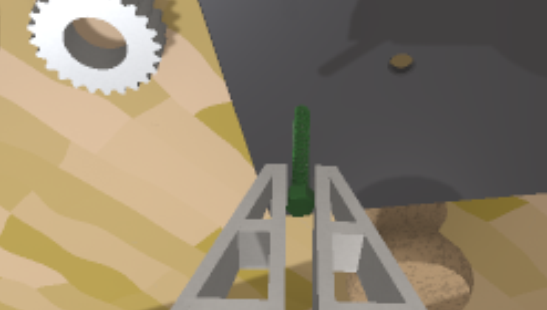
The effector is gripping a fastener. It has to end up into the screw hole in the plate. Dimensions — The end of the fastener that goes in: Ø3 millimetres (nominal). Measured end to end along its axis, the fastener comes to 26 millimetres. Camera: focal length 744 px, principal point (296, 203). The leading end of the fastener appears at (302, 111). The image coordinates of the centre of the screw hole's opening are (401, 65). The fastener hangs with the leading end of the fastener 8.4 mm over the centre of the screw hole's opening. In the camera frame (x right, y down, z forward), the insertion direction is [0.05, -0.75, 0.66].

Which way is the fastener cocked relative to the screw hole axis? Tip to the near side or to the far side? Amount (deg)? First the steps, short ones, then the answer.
If it were straight, the fastener would be seen about 42° from end-on
It's seen about 36° from end-on
Its back end leans 42 - 36 = 6° to the near side, so its tip points to the far side
Final answer: 6 deg to the far side
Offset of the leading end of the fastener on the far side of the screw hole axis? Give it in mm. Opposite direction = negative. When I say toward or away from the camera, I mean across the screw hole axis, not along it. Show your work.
Tip at (302, 111), screw hole at (401, 65)
Gap along the axis ≈ 8.4 mm
Pushed straight in, it lands at (303, 82)
Its miss has a component of 16.1 px to the far side
Scale that way ≈ 4.09 px/mm
Offset = 16.1 / 4.09 = 3.9 mm
Final answer: 3.9
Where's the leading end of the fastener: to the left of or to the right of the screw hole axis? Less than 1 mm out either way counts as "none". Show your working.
Tip at (302, 111), screw hole at (401, 65)
Gap along the axis ≈ 8.4 mm
Pushed straight in, it lands at (303, 82)
Its miss has a component of 97.8 px left
Scale that way ≈ 5.2 px/mm
Offset = 97.8 / 5.2 = 18.8 mm
Final answer: Left
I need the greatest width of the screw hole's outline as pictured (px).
24
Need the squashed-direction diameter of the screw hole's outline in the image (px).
19
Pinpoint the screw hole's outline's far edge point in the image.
(401, 74)
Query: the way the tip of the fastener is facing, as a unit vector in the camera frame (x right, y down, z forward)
[0.02, -0.69, 0.73]
